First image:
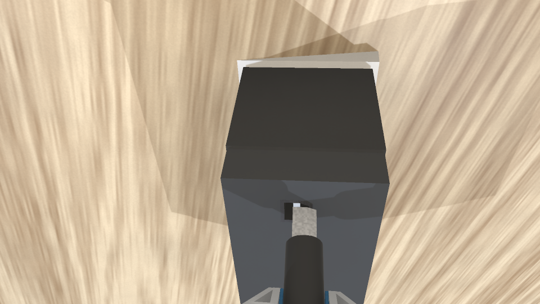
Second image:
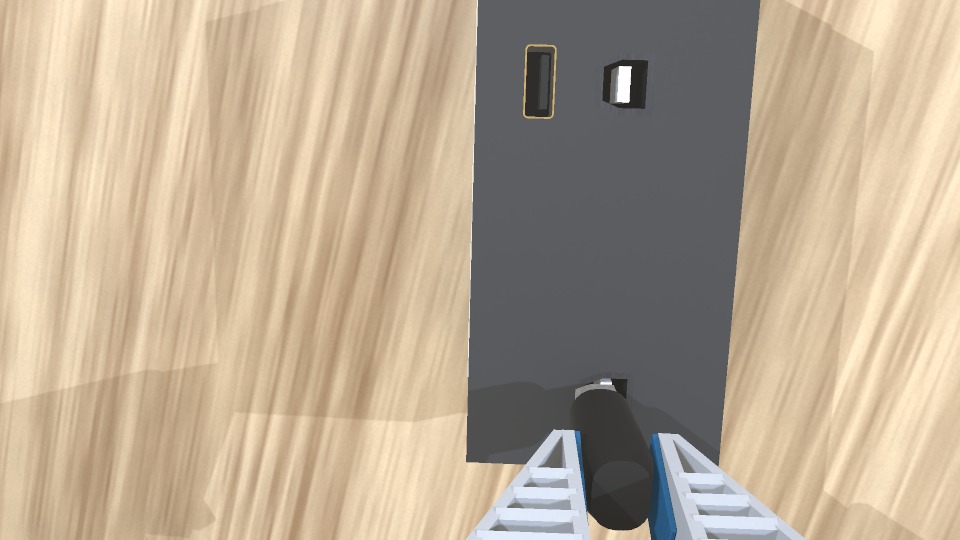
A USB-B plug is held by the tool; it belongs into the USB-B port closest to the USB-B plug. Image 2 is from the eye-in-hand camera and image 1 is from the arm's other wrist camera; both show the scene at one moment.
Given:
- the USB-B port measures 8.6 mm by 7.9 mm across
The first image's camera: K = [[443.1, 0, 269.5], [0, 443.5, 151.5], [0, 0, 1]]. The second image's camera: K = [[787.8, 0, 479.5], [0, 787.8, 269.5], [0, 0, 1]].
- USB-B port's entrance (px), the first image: (296, 211)
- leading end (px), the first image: (304, 214)
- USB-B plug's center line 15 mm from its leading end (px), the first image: (304, 256)
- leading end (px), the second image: (593, 403)
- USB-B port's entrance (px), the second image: (605, 399)
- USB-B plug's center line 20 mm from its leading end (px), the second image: (604, 440)
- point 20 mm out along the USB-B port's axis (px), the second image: (619, 439)
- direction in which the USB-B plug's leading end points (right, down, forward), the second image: [0.05, -0.14, 0.99]
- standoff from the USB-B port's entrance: 0.001 m
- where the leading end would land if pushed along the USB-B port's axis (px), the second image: (592, 401)
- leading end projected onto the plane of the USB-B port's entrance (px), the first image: (304, 211)

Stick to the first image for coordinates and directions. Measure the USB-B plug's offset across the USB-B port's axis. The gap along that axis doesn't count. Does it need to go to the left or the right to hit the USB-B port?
left

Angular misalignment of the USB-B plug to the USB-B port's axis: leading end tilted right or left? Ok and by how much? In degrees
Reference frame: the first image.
1° left

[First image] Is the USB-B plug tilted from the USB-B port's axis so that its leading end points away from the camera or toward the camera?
toward

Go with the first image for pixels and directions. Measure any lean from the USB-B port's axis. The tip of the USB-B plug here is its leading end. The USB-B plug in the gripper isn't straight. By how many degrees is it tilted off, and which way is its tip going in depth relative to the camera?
2°, tip toward the camera
